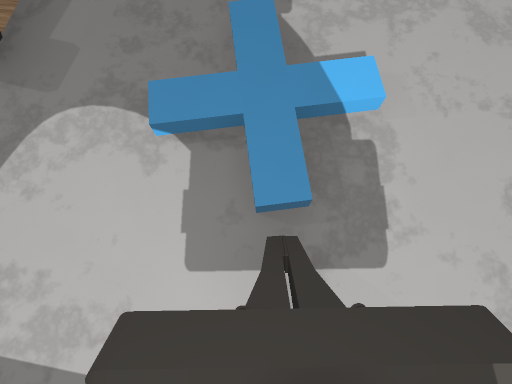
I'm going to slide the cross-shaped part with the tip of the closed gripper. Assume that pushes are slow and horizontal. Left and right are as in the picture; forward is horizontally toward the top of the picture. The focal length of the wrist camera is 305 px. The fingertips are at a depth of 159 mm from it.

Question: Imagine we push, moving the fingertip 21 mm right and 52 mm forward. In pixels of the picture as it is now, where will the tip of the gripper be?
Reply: (316, 153)

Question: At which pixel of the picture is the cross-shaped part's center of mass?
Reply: (265, 95)

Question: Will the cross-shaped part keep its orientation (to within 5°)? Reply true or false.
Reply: false

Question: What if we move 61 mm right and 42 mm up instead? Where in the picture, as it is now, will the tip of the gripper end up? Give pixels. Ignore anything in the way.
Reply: (446, 226)
